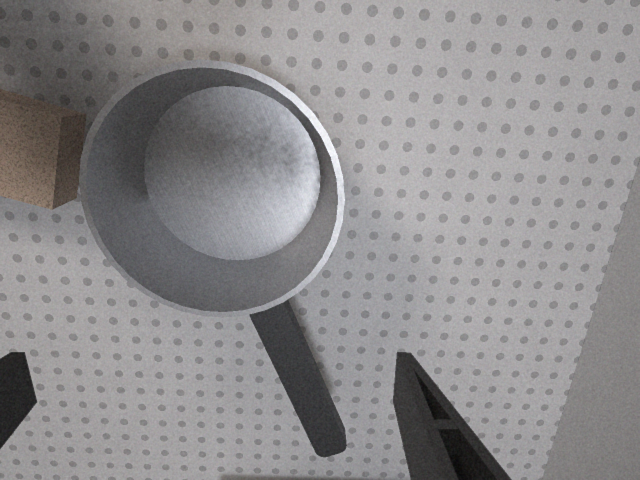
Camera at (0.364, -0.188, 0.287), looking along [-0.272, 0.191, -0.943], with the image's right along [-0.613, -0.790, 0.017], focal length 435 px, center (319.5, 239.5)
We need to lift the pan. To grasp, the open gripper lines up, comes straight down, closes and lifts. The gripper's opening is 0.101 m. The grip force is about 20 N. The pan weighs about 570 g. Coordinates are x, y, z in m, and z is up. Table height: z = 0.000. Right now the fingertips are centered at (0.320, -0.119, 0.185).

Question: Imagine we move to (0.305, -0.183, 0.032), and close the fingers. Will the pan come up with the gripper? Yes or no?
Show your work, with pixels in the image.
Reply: Open fingertips: (282, 174) and (452, 175)
Their height above the table: 0.032 m
Way in: clear.
The fingers overlap it by 0.031 m from their tips.
Width at the pads: 0.008 m
Once gripped, the pads press on it about 10° from head-on.
Weight: about 570 g
Center of mass: (232, 196), 0.064 m horizontally from the middle of where it's gripped
The pads can hold that.
Answer: Yes
